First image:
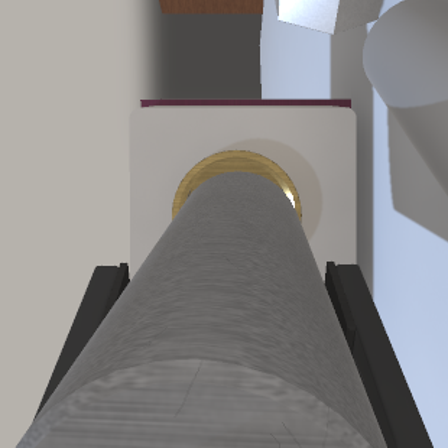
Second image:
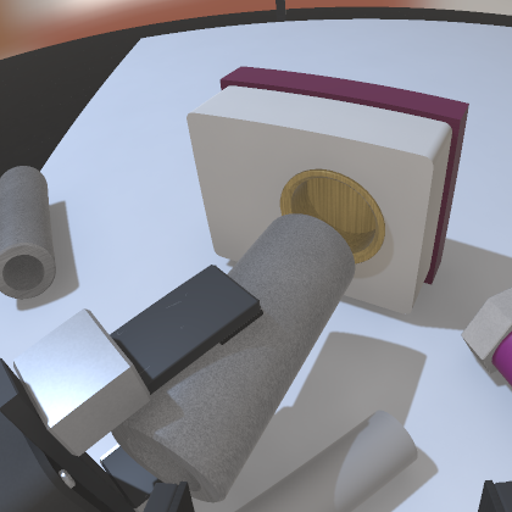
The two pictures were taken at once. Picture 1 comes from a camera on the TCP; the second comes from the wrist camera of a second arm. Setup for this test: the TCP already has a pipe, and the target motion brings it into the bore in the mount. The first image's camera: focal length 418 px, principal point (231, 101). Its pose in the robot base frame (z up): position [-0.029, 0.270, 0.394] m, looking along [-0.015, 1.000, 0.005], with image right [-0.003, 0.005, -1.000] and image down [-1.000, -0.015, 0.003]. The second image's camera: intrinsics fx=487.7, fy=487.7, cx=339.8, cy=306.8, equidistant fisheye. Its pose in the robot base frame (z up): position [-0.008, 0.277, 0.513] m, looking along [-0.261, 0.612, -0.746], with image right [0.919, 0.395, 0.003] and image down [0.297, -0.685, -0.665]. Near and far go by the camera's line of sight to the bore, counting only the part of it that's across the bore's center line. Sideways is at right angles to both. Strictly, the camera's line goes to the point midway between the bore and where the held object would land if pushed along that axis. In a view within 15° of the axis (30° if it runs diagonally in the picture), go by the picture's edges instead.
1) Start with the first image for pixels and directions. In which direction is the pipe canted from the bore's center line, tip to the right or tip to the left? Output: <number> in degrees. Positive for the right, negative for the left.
2.8
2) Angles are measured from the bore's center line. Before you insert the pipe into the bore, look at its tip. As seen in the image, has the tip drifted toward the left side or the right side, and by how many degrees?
The right side, 2.8 degrees
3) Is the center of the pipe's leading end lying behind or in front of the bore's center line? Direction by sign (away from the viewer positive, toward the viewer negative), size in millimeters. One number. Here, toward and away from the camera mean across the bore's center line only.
-1.2
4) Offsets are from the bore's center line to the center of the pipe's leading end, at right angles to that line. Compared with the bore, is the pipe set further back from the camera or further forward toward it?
Further forward
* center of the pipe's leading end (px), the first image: (238, 232)
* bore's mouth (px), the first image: (236, 215)
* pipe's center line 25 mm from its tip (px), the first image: (234, 265)
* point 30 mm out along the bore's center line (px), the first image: (237, 246)
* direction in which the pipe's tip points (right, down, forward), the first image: [0.06, 0.00, 1.00]
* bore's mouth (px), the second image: (329, 220)
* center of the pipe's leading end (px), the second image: (308, 256)
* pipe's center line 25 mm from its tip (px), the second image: (277, 299)
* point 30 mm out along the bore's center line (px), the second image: (295, 268)
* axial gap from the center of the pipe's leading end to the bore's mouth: 21.9 mm
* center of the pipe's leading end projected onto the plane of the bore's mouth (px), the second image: (332, 222)
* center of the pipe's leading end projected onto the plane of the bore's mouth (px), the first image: (237, 212)
